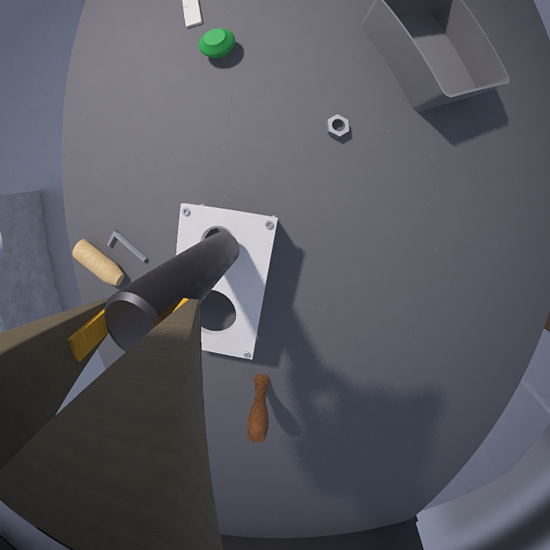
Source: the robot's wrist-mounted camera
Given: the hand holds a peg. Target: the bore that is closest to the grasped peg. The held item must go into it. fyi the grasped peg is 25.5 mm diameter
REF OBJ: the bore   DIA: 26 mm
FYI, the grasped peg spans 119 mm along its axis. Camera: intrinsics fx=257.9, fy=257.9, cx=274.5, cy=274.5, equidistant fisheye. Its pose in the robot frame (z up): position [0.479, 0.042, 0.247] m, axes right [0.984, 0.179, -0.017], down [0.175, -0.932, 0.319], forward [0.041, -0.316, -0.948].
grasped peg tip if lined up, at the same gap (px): x=215, y=247
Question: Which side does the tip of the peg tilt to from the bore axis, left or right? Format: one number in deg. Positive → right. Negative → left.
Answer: 4
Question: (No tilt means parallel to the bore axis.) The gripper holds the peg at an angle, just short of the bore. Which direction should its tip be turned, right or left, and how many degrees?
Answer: Left, 4 degrees
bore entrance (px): x=218, y=244
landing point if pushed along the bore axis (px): x=226, y=245
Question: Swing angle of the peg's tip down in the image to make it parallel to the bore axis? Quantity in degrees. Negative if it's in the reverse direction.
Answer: 0
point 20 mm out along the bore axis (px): x=211, y=250
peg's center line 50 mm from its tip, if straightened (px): x=204, y=268
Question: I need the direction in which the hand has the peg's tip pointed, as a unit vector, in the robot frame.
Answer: [0.06, 0.01, -1.00]
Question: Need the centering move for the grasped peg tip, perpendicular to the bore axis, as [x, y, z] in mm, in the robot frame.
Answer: [-6.2, -0.3, 0.0]
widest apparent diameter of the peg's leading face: 29 px
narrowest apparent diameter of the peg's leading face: 27 px
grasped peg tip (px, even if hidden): x=223, y=248
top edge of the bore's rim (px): x=217, y=228
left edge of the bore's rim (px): x=202, y=245
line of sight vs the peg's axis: 20°
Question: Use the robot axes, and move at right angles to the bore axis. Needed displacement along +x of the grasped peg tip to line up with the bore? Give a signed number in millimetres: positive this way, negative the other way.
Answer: -6
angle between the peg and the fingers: 4°
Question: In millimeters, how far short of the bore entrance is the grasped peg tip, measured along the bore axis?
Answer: Unclear at this size: roughly 0 to 19 mm. A closer look would settle it.
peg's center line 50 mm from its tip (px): x=199, y=268
